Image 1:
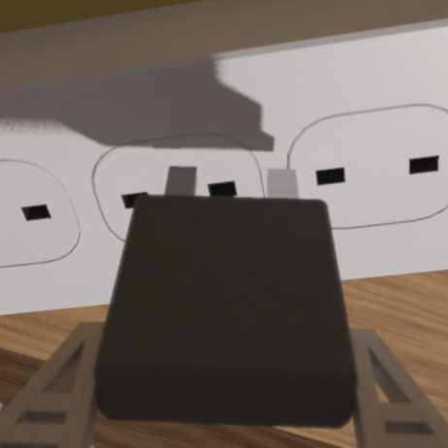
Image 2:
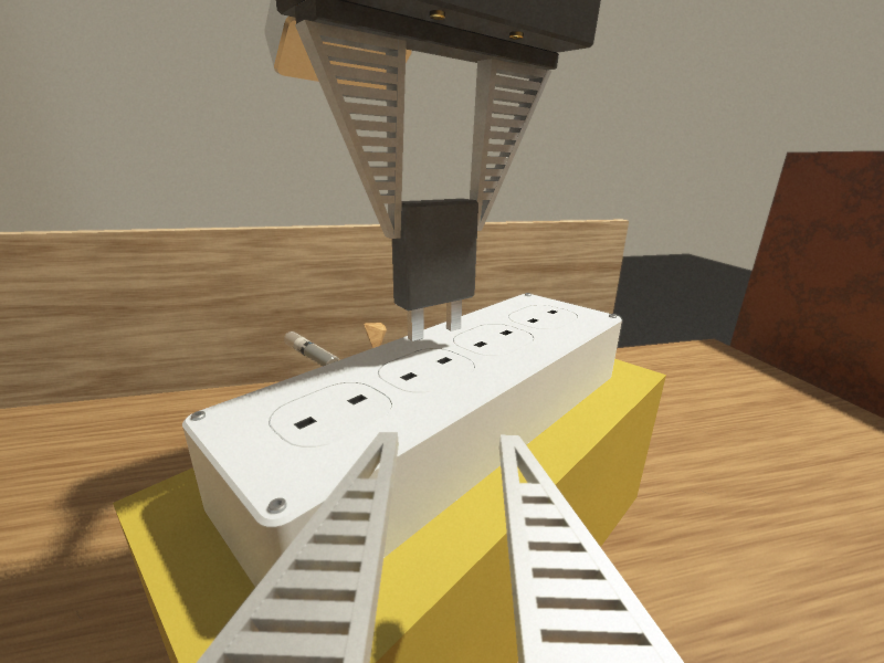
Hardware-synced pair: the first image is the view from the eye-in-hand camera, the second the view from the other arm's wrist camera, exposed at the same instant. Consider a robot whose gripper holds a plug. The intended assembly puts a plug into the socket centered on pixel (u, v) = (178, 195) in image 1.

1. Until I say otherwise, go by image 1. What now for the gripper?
Roll the plug 10.5 degrees counterclockwise, as seen from its rear end. Move the plug 12.1 mm left and 13.9 mm farther from the camera. Then push it straight in.
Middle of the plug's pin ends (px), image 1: (232, 173)
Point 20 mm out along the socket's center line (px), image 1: (171, 247)
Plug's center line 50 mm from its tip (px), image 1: (226, 344)
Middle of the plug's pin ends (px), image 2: (435, 334)
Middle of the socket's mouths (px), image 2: (427, 368)
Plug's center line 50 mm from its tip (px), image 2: (435, 227)
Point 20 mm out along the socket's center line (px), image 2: (427, 326)
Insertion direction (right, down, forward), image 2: [-0.01, 0.93, 0.38]
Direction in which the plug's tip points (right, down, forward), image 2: [-0.01, 0.93, 0.38]
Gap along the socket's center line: 8.9 mm
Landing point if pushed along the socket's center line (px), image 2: (435, 351)
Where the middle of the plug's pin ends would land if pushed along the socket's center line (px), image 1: (232, 152)
